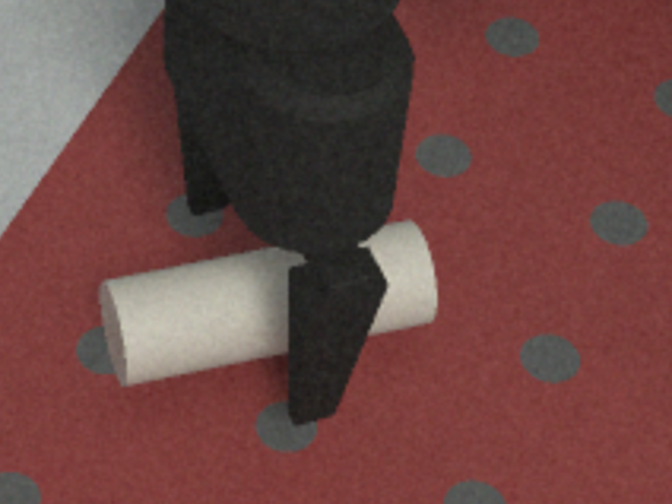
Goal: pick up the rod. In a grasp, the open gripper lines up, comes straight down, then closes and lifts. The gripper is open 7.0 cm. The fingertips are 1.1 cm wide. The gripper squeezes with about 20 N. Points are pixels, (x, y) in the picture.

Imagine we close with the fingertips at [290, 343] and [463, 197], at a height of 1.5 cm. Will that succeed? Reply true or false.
false
